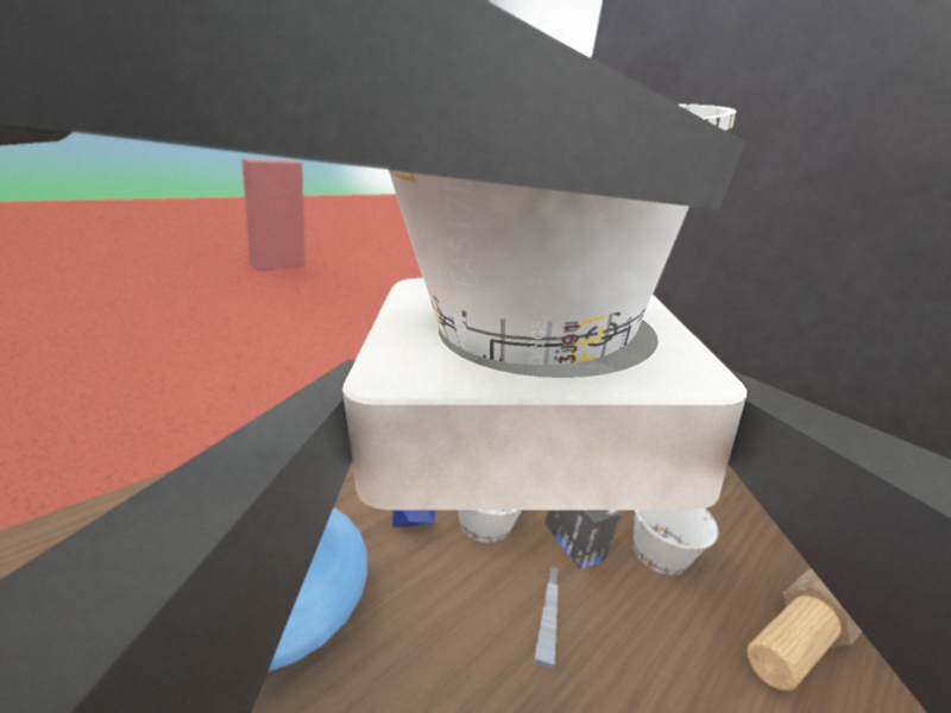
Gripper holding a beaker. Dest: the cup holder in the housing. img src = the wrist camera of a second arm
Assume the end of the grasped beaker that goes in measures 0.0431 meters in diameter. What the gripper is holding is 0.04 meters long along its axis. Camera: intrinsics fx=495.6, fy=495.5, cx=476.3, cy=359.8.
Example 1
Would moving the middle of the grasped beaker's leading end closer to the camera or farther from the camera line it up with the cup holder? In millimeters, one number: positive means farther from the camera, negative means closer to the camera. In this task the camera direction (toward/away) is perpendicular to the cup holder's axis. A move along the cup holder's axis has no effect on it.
-2.5
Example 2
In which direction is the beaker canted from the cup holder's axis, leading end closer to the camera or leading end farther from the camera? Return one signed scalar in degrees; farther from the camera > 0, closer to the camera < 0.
4.0
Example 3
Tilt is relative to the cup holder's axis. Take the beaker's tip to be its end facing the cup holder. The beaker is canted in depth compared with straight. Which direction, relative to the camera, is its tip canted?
Away from the camera
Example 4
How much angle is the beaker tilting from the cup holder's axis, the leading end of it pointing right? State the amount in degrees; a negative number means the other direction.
1.1
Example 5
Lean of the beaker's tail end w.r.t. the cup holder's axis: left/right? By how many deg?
left, 1.1 deg
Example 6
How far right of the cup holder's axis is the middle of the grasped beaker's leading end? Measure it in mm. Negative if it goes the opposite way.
-2.3
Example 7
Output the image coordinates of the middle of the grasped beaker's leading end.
[536, 316]
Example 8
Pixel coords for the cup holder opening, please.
[545, 328]
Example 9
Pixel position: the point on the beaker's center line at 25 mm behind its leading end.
[539, 199]
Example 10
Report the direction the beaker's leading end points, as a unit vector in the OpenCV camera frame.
[0.03, 0.87, 0.49]
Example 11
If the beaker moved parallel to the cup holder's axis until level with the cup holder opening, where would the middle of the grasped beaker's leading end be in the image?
[535, 323]
